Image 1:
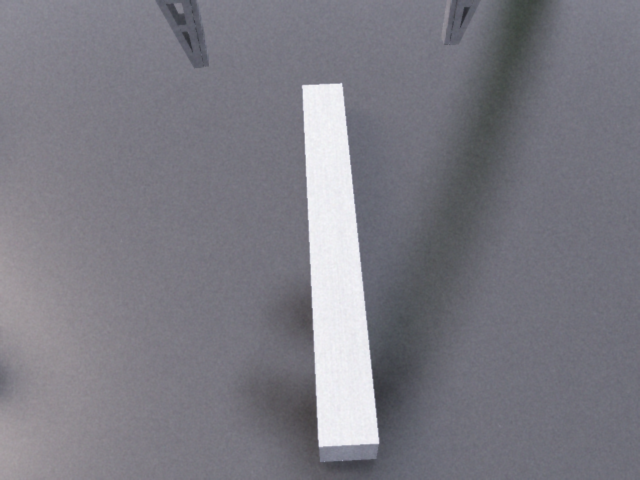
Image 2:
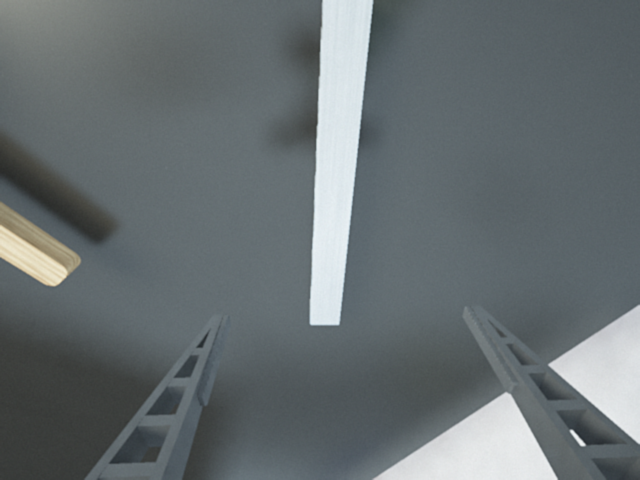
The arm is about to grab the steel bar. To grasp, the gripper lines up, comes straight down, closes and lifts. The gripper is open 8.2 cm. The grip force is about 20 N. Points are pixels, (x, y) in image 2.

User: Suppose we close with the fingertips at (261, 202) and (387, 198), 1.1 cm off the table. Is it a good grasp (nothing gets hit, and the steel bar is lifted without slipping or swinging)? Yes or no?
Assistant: Yes
